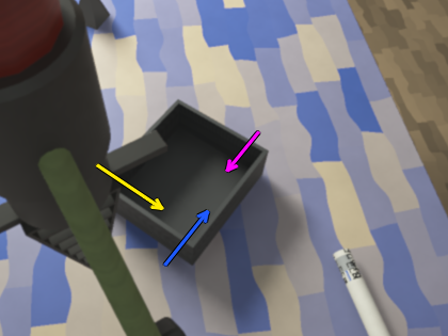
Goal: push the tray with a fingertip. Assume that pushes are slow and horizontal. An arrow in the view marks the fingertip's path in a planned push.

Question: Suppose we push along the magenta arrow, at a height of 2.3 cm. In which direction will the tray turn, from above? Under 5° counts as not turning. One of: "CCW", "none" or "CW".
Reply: CW
